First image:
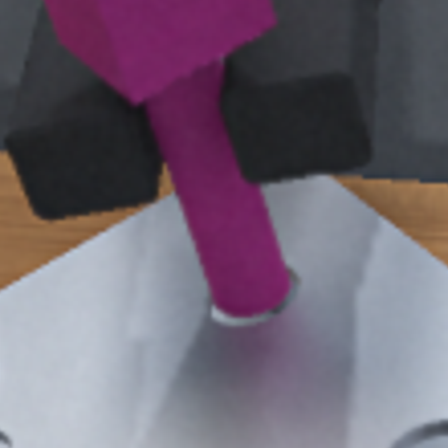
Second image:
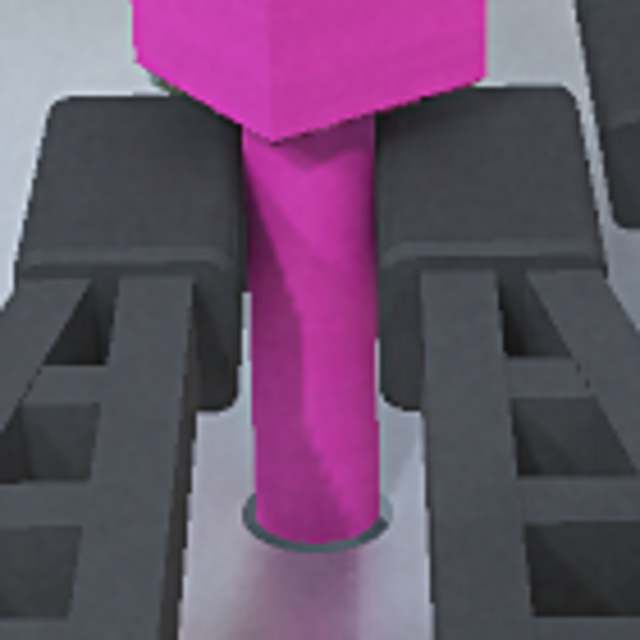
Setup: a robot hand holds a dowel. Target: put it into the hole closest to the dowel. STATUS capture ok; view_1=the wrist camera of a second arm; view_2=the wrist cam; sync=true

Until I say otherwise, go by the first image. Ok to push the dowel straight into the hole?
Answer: Yes. It's lined up and straight, so guide it straight in.
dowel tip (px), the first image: [252, 291]
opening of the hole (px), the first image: [252, 292]
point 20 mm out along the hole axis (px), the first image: [187, 97]
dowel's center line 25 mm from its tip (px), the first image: [169, 41]
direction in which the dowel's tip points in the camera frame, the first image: [0.25, 0.70, 0.67]
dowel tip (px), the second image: [317, 510]
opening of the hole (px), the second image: [317, 513]
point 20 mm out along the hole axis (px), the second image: [309, 177]
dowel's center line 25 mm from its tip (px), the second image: [307, 83]
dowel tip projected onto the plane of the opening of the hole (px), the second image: [317, 513]
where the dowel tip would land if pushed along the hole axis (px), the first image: [252, 292]
